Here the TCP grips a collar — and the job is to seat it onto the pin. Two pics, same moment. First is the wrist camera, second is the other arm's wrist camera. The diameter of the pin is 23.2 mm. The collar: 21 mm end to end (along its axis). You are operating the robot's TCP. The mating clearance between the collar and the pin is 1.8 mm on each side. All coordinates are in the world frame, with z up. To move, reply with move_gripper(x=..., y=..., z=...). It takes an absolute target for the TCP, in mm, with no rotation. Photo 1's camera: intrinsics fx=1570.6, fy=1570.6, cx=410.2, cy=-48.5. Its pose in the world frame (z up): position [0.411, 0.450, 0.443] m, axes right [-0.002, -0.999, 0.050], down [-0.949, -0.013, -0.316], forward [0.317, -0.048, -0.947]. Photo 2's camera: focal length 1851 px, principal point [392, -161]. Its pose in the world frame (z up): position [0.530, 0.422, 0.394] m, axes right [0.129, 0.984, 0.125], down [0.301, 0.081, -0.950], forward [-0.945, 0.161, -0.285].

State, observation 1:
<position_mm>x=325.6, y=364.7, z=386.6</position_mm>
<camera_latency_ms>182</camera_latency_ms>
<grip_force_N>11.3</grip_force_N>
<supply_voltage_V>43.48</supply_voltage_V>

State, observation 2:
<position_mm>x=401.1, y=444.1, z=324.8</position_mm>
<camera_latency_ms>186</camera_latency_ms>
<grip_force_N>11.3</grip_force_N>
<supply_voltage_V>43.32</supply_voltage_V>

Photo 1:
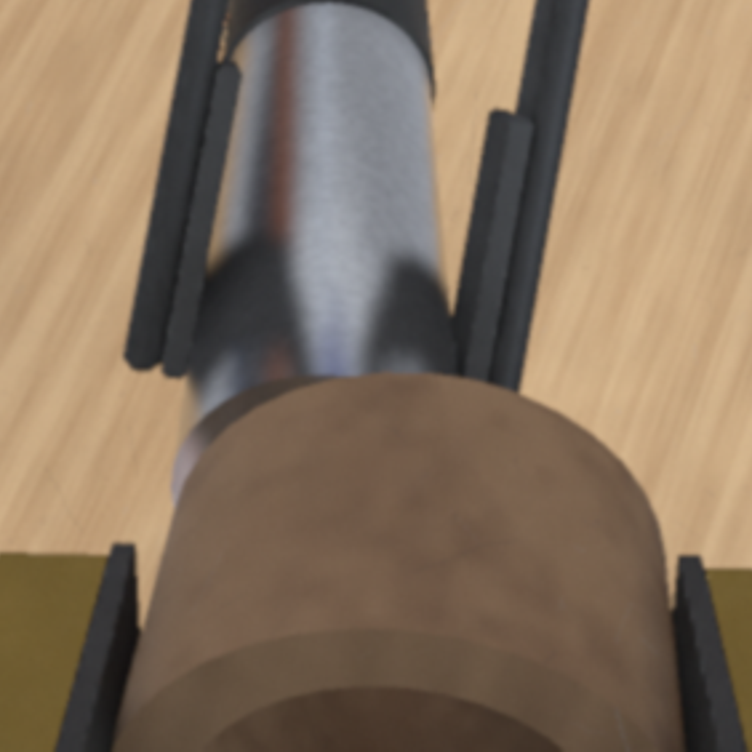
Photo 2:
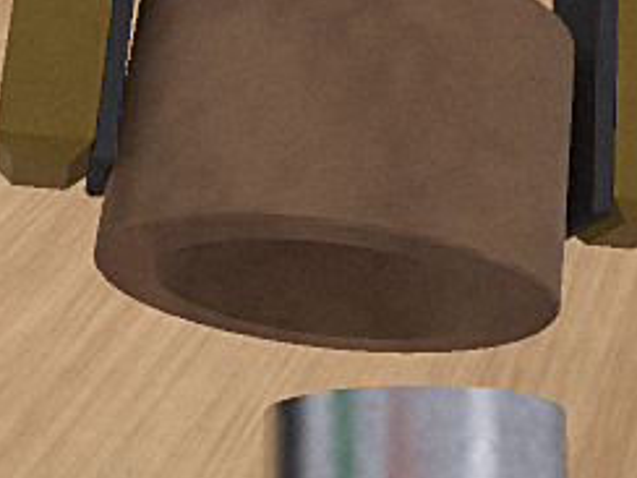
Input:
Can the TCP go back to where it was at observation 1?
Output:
move_gripper(x=325.6, y=364.7, z=386.6)
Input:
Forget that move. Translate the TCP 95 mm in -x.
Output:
move_gripper(x=306.1, y=444.1, z=324.8)
